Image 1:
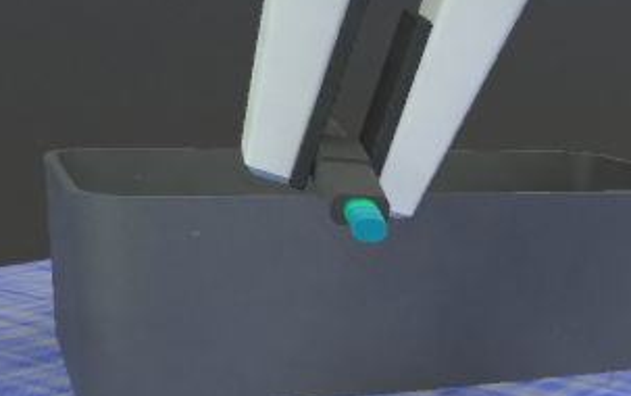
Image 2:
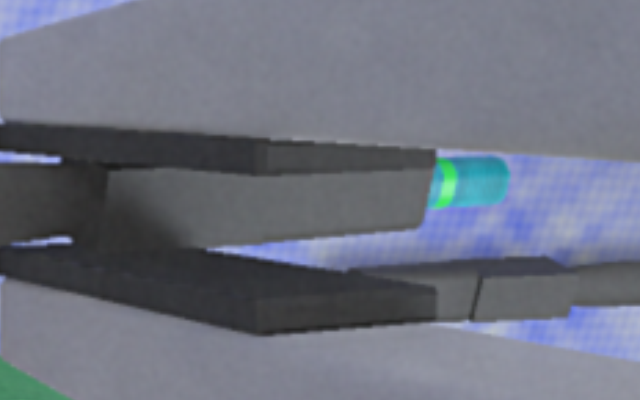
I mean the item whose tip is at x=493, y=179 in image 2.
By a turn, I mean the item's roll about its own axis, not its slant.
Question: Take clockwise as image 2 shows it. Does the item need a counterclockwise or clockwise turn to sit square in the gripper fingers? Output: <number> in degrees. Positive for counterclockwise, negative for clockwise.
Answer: +14

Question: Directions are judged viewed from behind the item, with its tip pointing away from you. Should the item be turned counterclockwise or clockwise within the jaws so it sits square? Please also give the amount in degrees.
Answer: counterclockwise, 14°

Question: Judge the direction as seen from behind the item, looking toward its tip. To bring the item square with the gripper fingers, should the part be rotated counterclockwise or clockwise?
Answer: counterclockwise

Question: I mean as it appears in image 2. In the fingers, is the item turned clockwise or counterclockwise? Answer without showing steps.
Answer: clockwise
